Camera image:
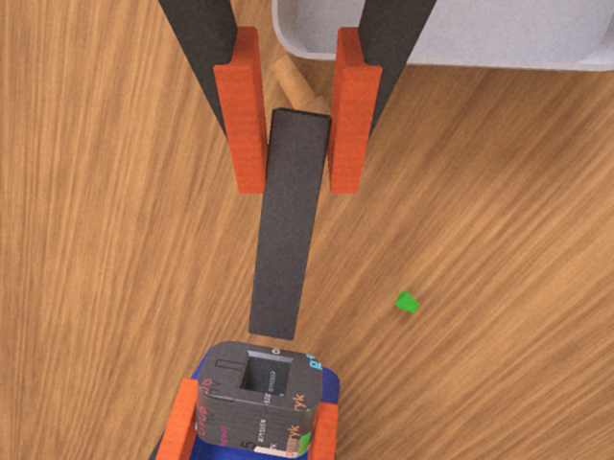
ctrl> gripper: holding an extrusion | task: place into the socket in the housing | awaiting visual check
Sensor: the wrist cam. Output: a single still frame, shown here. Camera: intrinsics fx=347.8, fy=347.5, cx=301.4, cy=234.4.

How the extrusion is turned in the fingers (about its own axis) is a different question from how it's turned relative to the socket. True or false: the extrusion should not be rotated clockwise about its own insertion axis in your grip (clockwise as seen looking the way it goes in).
True
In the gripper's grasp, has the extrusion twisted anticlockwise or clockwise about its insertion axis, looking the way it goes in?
Clockwise
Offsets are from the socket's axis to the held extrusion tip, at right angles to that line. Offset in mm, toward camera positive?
-3.4 mm
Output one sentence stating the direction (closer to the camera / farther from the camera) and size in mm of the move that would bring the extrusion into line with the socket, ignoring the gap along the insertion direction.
Move it 3.4 mm closer to the camera.
